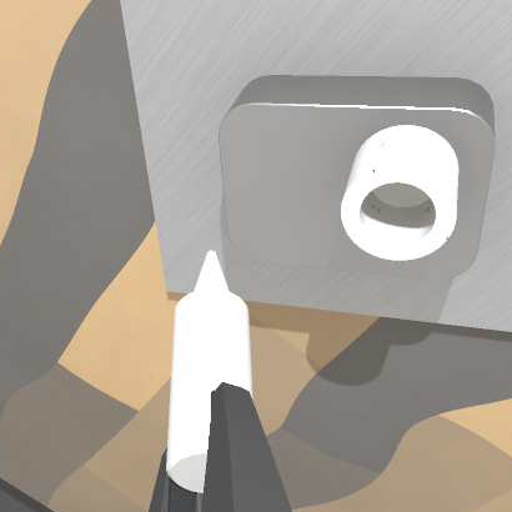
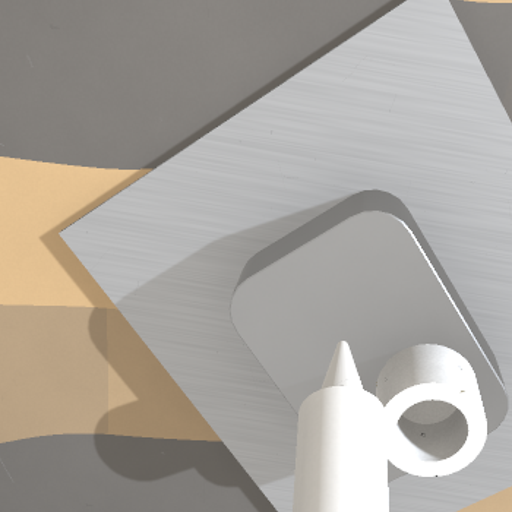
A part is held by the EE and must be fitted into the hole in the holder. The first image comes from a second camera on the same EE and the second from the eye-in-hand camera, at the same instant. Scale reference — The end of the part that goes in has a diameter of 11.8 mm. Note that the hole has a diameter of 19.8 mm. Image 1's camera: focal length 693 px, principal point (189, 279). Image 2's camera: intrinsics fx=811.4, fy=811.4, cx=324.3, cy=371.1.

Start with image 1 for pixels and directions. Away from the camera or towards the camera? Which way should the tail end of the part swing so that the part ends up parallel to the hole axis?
Towards

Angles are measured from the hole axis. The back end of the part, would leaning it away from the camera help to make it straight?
No

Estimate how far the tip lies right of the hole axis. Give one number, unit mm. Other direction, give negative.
-42.8

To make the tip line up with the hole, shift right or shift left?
Right

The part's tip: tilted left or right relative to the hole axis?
Left

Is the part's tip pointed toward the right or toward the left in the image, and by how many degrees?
Toward the left, 18°

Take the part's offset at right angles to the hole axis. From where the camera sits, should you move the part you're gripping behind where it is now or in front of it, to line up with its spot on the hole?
In front

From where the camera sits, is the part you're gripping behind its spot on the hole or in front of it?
Behind

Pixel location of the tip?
(211, 253)

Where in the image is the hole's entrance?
(397, 214)

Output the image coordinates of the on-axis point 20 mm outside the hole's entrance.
(389, 256)

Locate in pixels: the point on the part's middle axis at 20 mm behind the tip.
(211, 310)

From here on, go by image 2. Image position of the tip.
(342, 344)

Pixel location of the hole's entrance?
(431, 431)

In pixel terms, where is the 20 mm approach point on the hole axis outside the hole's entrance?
(437, 472)

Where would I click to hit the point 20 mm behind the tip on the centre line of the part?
(341, 410)

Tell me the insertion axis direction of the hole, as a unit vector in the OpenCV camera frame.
[0.05, -0.45, 0.89]

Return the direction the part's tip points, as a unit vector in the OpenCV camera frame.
[0.02, -0.71, 0.71]

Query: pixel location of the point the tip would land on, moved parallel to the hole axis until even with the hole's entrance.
(345, 301)

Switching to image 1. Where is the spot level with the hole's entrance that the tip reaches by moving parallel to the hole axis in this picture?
(237, 203)

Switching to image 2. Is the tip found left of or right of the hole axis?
Left

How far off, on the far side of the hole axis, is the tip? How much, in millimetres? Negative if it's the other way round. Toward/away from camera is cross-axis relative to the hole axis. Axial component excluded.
-39.6
